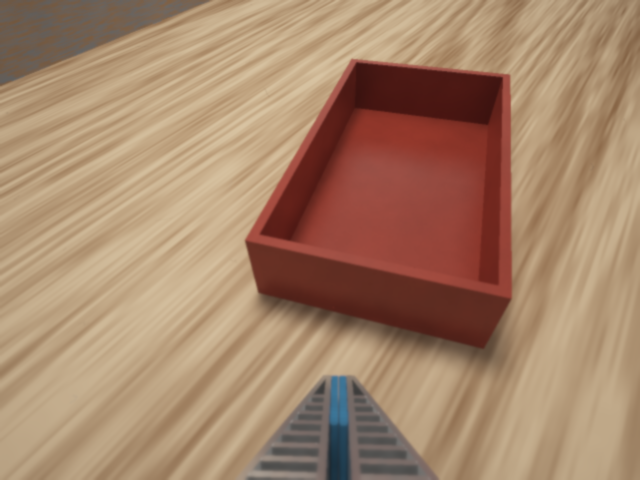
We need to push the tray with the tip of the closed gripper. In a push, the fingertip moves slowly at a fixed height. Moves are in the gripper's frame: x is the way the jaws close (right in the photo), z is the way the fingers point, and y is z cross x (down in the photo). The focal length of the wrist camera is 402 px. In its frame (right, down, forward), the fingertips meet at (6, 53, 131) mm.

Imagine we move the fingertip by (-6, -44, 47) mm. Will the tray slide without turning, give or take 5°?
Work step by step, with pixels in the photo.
The push goes from (338, 401) to (325, 252).
In the photo, it goes mostly up.
The center of mass is at (400, 177). Projected to the push's height, it's at (399, 183).
The push's line passes left of the center of mass.
Pushing up, left of the center of mass, turns it clockwise.
Answer: No
